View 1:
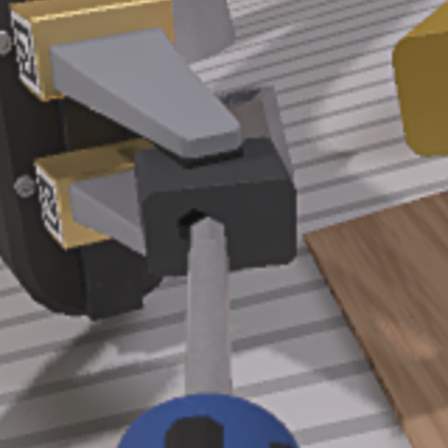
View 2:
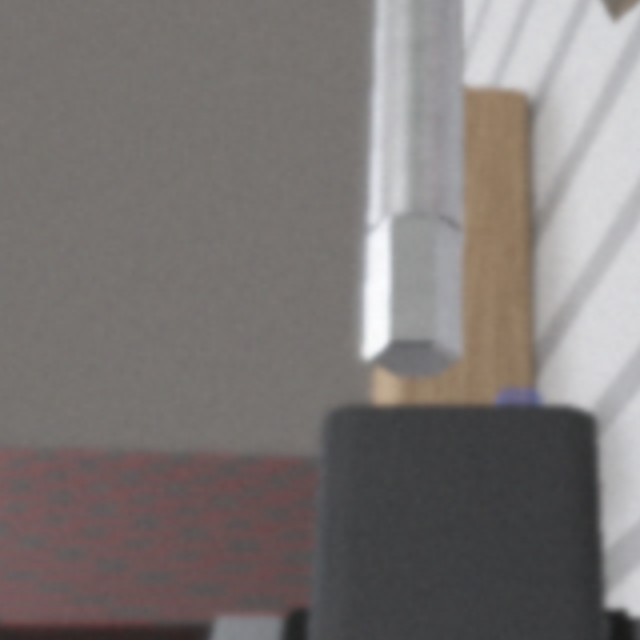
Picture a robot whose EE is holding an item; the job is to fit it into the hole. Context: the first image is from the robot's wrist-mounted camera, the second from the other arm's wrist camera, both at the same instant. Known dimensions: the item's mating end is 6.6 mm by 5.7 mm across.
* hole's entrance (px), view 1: [195, 227]
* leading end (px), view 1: [208, 234]
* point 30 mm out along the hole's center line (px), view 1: [215, 297]
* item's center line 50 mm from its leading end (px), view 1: [208, 374]
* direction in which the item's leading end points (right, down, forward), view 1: [-0.01, -0.60, 0.80]
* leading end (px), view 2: [414, 362]
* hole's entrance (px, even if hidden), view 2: [445, 474]
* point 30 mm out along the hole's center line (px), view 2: [449, 115]
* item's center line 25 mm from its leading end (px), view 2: [419, 60]
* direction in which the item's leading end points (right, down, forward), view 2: [0.00, 0.90, -0.43]
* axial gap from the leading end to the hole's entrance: 9.3 mm
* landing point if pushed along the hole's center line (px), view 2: [411, 484]
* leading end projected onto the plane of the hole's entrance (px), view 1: [202, 214]

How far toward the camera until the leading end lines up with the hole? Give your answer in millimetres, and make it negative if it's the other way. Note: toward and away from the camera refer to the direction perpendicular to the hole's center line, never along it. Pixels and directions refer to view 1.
-1.9

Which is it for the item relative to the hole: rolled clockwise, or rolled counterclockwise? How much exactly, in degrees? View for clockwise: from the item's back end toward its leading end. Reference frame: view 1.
clockwise, 3°

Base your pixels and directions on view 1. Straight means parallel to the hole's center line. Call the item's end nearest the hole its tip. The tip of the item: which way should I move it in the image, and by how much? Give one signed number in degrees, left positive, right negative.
7°

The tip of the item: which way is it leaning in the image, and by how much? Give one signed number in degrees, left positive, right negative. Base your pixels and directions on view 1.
-7°
